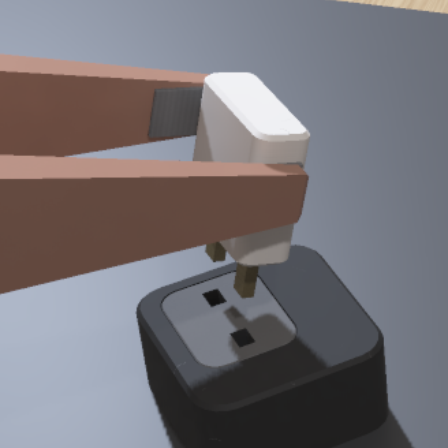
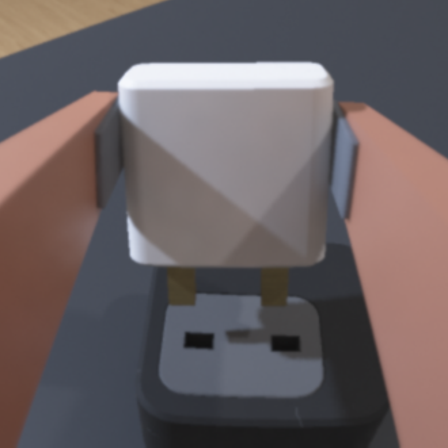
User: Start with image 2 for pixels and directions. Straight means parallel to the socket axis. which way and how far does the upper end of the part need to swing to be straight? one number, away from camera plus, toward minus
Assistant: -16°

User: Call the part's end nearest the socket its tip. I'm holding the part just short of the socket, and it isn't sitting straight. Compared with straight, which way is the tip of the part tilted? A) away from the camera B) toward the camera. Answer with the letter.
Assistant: B

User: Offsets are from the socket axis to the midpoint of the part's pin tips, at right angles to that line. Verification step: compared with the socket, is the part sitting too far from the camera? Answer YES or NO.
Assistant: YES

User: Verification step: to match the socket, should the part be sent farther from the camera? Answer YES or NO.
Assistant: NO

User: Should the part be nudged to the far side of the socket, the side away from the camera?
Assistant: No

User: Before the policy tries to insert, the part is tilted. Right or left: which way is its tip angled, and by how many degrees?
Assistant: Right, 4 degrees

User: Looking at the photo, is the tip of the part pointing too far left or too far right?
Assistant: It's pointing too far right.

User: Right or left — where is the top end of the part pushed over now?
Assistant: It is pushed over to the left.

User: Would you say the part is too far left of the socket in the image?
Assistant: Yes

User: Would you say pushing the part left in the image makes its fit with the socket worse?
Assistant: Yes

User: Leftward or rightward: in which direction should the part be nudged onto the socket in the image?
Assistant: Rightward
